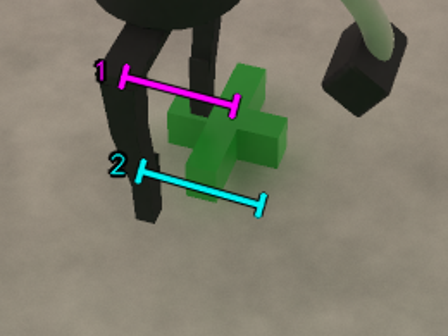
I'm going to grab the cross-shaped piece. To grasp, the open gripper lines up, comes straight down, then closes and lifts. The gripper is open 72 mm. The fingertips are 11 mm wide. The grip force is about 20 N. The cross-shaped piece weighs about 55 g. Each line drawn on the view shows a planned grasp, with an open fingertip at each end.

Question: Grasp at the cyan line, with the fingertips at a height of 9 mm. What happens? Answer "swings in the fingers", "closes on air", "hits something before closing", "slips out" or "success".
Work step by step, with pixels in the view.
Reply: Open fingertips: [140, 171] and [260, 205]
Way in: clear.
The fingers overlap it by 16 mm from their tips.
Width at the pads: 17 mm
Once gripped, the pads press on it head-on.
Weight: about 55 g
Center of mass: [227, 130], 44 mm horizontally from the middle of where it's gripped
The pads can hold that.
Answer: success
